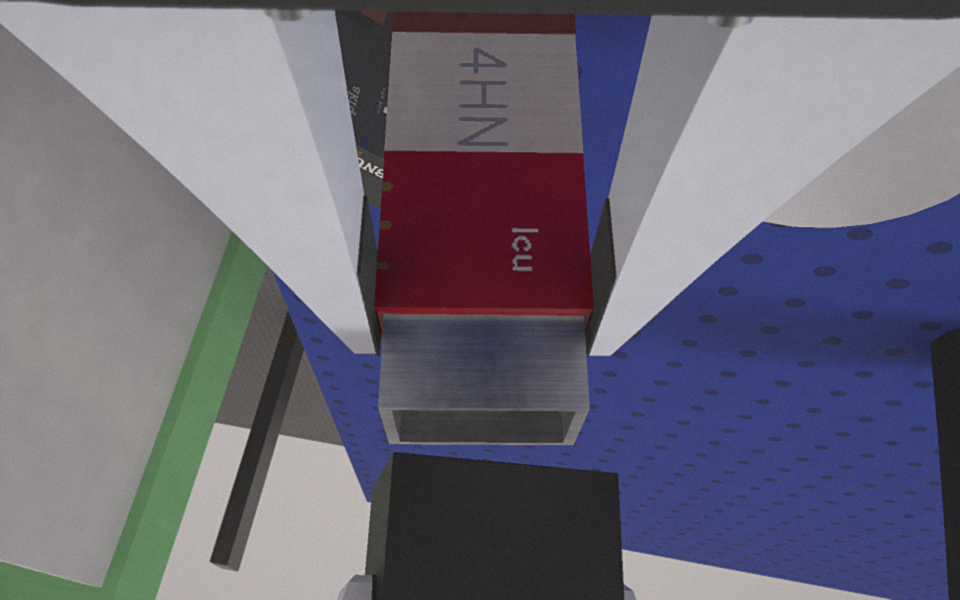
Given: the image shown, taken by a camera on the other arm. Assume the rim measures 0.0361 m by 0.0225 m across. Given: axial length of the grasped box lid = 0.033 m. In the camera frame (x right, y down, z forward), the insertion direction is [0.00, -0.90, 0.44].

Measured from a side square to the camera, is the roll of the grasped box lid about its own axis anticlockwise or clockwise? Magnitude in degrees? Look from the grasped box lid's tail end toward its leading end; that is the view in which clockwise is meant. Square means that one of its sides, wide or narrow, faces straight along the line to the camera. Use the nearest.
clockwise, 15 degrees
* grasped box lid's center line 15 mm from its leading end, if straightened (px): (489, 560)
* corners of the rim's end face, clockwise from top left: (378, 407), (589, 408), (573, 445), (389, 444)
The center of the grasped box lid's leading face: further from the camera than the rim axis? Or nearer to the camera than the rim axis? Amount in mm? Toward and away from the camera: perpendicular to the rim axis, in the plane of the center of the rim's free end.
further, 10.8 mm
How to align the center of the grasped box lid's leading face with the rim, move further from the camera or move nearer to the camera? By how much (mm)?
nearer, 10.8 mm
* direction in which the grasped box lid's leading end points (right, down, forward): [0.03, -0.90, 0.44]
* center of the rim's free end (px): (482, 427)
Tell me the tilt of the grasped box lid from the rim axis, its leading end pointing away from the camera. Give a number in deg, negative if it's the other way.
0
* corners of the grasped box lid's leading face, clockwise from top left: (393, 451), (618, 472), (566, 502), (372, 485)
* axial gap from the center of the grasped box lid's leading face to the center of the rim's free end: 7.0 mm
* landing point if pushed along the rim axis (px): (488, 443)
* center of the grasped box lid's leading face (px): (489, 479)
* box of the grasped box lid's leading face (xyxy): [372, 451, 618, 502]
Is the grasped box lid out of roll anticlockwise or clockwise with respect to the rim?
clockwise
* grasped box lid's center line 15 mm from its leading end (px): (487, 560)
